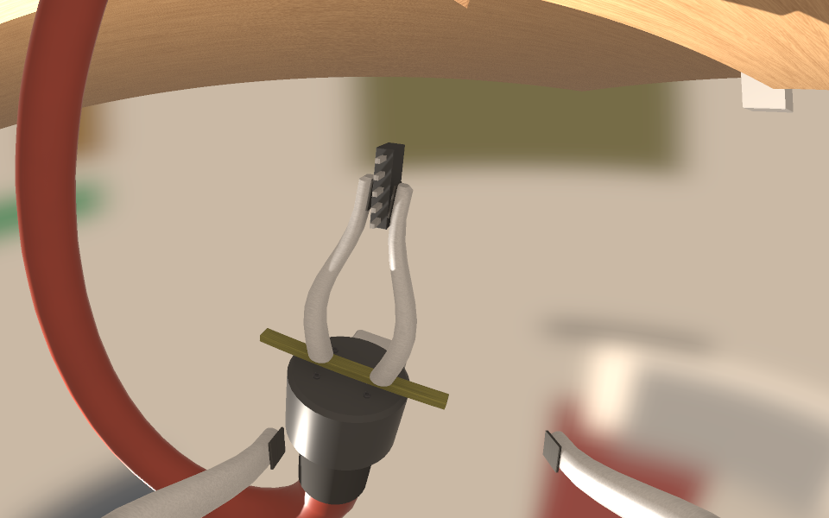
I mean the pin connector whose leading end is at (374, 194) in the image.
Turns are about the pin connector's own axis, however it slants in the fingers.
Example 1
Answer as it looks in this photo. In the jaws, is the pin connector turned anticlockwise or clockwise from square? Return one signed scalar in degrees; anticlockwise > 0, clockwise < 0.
+6.5
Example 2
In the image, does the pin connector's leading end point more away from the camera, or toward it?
Toward
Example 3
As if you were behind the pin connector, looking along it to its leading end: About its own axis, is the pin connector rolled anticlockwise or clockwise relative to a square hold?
Clockwise
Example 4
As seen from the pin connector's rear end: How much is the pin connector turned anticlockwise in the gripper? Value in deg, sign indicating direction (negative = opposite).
-6.5
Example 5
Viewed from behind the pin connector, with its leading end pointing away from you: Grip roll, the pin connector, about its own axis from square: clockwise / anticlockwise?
Clockwise
